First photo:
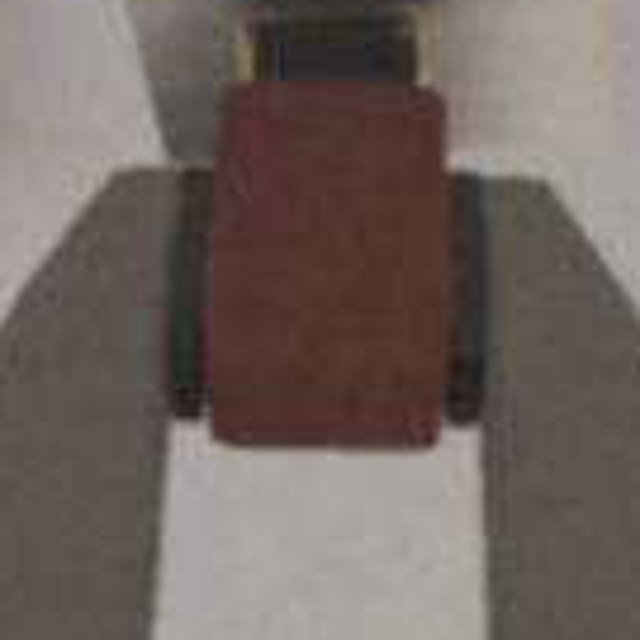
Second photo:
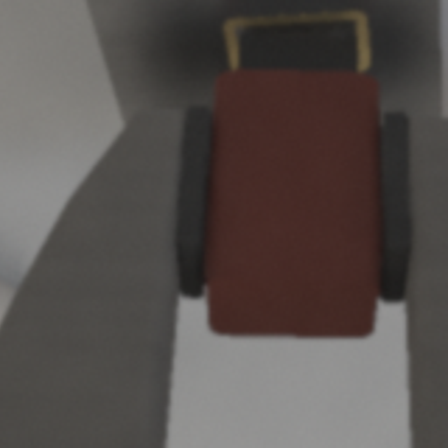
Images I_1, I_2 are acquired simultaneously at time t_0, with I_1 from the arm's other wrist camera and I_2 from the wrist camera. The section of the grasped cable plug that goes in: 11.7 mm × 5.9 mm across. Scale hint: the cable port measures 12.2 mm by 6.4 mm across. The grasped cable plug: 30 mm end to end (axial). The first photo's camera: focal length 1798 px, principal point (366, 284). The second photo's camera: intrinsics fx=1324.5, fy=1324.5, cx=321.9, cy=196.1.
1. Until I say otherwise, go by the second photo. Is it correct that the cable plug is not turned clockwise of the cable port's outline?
No
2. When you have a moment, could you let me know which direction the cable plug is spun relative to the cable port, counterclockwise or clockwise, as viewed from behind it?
Clockwise
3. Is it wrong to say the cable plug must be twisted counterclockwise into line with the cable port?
No
